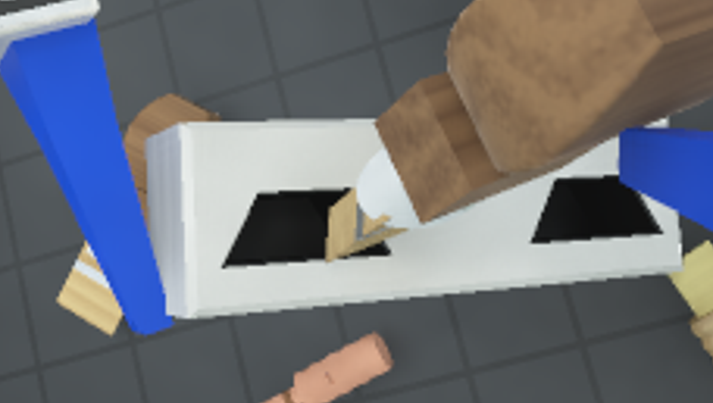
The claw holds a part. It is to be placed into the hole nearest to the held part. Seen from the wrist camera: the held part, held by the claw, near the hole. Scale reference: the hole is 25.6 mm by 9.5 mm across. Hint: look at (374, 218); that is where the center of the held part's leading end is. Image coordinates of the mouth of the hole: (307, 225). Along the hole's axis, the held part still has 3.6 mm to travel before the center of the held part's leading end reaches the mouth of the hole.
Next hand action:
Tilt the part's back end 15 deg toward the bottom of the picture, pivoting on its tip. Turn it 16 deg clockwise, as seen from its back end. Move the part 9.2 mm to the near side. Then guide it straight in.
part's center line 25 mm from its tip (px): (450, 161)
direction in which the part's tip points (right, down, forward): [-0.39, 0.42, 0.82]
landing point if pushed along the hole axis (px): (364, 219)
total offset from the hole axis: 9.2 mm
